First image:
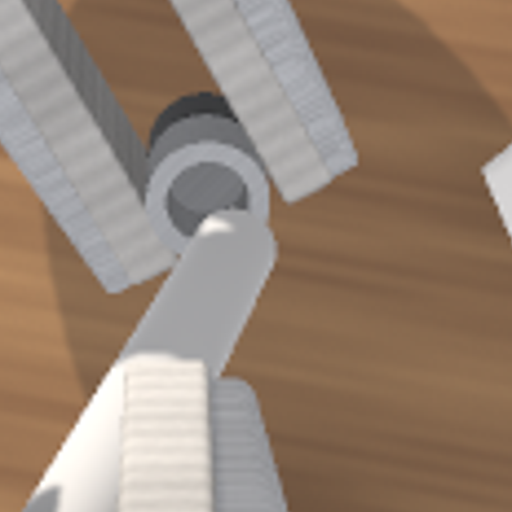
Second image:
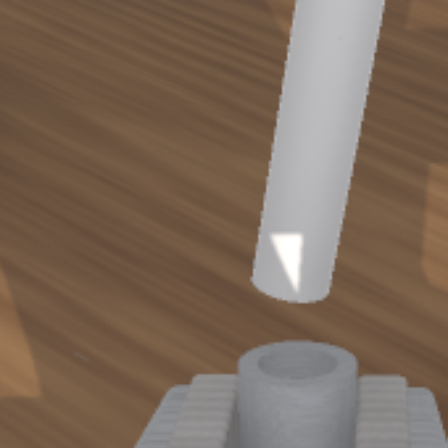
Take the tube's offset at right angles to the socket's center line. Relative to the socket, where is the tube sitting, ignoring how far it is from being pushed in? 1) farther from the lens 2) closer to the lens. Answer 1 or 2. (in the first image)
1
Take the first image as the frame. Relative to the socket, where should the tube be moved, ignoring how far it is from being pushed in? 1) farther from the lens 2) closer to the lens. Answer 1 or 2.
2
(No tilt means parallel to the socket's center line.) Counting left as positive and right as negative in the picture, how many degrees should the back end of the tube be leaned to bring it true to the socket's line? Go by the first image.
-11°
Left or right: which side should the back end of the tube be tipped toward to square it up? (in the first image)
Right
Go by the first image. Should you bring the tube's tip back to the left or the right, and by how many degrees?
The left, 11°
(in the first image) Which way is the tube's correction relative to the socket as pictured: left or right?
Left
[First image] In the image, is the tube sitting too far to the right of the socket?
Yes
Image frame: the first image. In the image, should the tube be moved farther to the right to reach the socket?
No
